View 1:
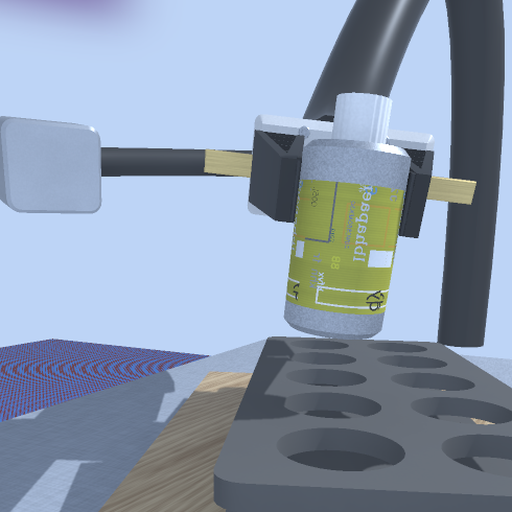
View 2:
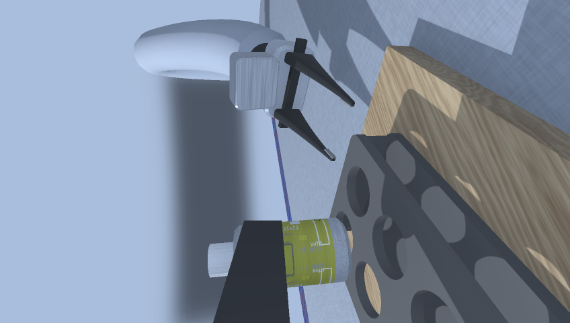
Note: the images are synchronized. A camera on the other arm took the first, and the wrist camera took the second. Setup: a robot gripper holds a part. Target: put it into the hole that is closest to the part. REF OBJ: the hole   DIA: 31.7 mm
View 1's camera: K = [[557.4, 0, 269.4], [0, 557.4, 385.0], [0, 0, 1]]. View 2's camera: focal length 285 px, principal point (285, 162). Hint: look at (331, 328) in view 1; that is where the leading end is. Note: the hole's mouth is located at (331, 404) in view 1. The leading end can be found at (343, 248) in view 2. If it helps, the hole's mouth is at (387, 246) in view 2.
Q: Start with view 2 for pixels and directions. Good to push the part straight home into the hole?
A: Not yet. Swing the part's tail end 7° to the near side, pivoting on its leading end. Move the part 2 mm toward the bottom of the picture. Then push it straight in.
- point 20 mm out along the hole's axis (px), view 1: (334, 342)
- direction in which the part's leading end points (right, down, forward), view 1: [-0.11, 0.94, 0.31]
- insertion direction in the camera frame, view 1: [-0.03, 0.97, 0.23]
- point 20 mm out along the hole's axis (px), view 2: (351, 251)
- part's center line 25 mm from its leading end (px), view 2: (292, 252)
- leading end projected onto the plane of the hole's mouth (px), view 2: (387, 243)
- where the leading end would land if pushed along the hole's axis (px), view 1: (327, 405)
